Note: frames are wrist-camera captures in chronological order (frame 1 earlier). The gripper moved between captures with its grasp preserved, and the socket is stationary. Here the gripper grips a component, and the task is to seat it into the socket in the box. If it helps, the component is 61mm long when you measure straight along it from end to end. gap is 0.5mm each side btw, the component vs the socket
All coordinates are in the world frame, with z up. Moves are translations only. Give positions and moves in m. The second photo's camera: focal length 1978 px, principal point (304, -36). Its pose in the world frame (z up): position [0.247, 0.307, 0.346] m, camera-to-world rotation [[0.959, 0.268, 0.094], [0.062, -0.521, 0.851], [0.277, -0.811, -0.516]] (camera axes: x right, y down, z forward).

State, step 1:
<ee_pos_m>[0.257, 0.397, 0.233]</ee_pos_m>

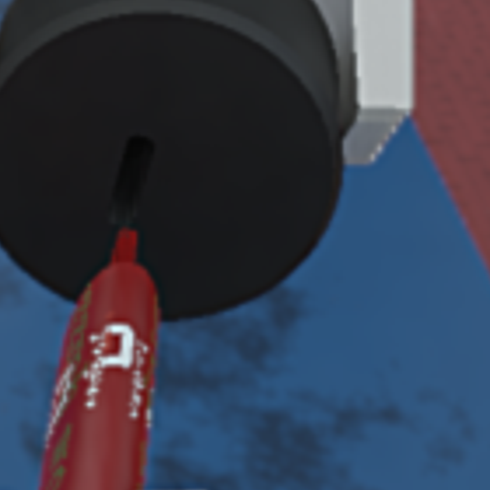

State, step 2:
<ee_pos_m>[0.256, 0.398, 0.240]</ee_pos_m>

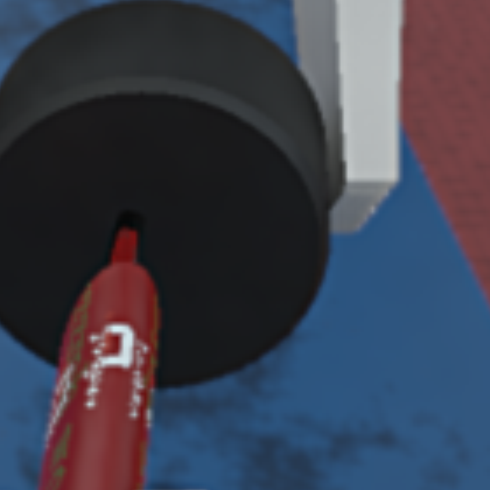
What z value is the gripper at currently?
0.240

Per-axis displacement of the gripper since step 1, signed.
[-0.001, 0.001, 0.007]
